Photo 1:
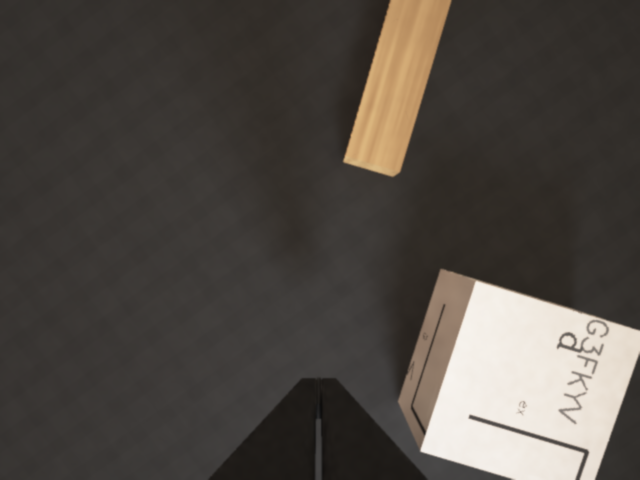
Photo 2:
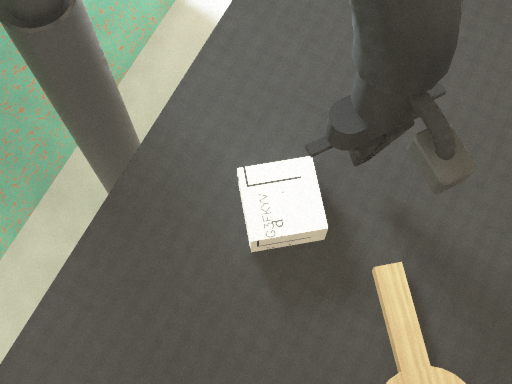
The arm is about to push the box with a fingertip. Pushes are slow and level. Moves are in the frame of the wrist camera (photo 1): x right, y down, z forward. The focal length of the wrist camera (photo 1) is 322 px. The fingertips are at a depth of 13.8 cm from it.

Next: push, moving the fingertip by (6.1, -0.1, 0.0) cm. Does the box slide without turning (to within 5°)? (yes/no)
yes

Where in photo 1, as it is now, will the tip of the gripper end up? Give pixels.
(459, 381)

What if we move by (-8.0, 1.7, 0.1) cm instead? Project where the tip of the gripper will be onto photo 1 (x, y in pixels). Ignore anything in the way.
(134, 422)

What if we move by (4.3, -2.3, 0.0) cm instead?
(418, 329)
